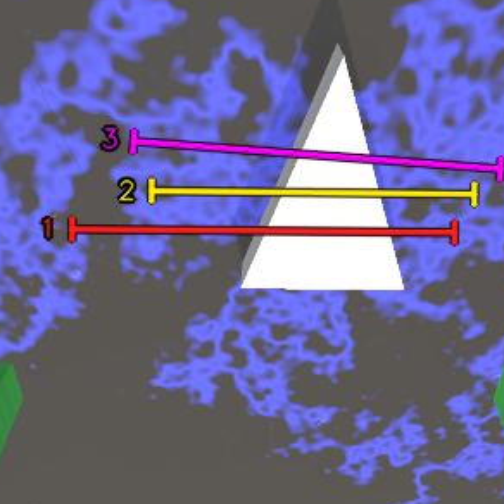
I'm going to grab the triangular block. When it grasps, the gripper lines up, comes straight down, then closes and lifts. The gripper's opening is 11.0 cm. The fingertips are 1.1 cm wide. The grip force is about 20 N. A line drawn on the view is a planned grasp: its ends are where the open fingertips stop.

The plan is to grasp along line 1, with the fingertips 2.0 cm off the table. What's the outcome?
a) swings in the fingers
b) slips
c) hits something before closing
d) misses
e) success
d
